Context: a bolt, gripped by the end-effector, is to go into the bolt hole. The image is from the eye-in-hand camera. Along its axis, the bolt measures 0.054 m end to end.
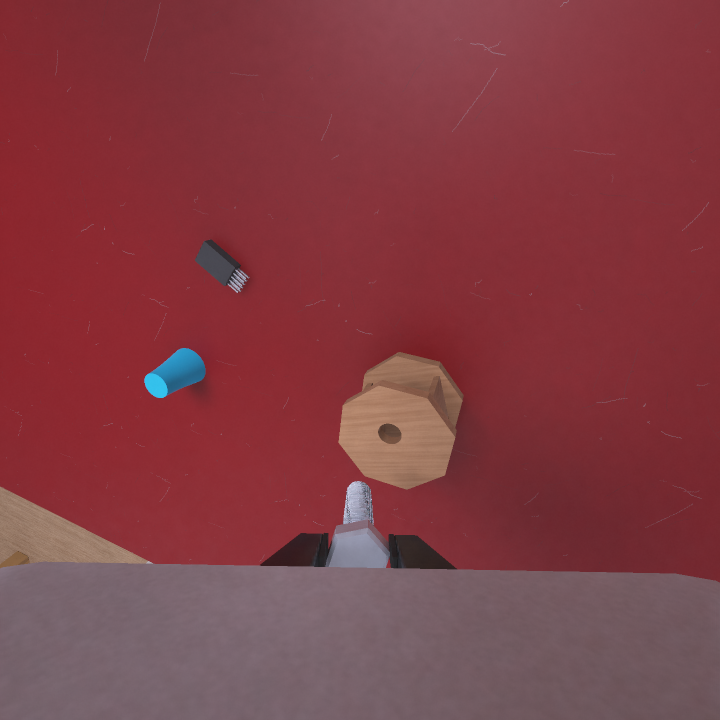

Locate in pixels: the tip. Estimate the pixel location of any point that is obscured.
(358,492)

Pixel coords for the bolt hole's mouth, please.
(389,434)

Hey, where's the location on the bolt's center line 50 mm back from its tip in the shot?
(357,553)

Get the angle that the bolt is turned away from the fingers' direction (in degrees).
0°

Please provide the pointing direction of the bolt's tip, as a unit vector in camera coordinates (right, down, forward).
[0.00, -0.01, 1.00]

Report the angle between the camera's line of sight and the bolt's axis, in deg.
18°

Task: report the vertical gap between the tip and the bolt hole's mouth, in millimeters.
35.2 mm

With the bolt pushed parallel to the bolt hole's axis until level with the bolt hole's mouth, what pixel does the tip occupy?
(382,442)

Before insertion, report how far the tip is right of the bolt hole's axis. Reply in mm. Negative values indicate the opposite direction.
-1.6

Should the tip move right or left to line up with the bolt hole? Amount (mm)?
right, 1.6 mm

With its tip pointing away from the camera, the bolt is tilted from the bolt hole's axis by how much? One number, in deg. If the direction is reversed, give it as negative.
29

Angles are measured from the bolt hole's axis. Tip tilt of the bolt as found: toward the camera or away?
As found, the tip is tilted 29° away from the camera.

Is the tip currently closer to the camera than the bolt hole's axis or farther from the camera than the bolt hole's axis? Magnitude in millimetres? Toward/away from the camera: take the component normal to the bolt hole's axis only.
farther, 6.2 mm

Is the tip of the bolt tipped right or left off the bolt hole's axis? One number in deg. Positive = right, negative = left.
-8

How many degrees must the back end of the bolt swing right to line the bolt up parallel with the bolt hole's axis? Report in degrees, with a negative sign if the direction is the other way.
-8
